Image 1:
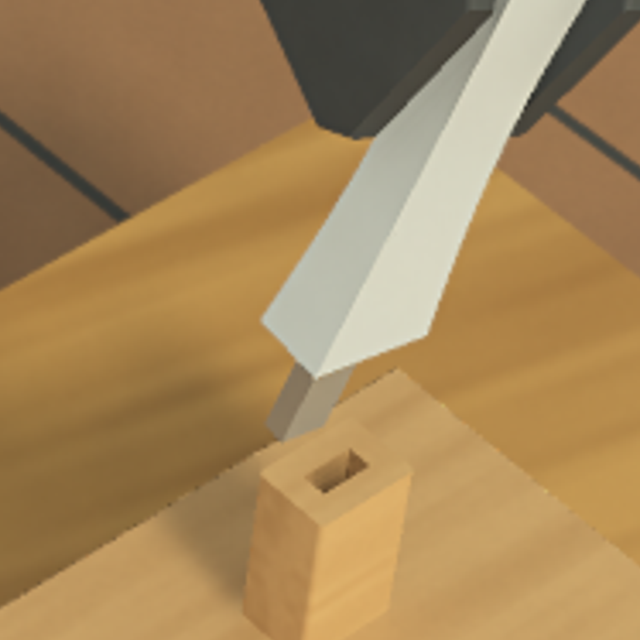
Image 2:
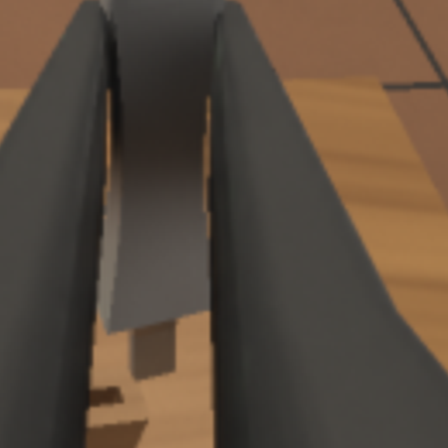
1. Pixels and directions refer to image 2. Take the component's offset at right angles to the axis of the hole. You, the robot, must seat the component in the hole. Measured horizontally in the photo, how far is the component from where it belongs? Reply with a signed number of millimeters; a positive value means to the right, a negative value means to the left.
+3.2 mm
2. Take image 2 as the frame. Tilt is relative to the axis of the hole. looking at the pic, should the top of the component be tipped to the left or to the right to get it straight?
right
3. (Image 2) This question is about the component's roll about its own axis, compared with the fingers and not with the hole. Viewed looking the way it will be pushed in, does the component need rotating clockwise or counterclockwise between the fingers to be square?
clockwise
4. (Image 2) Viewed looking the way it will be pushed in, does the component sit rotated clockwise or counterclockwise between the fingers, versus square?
counterclockwise
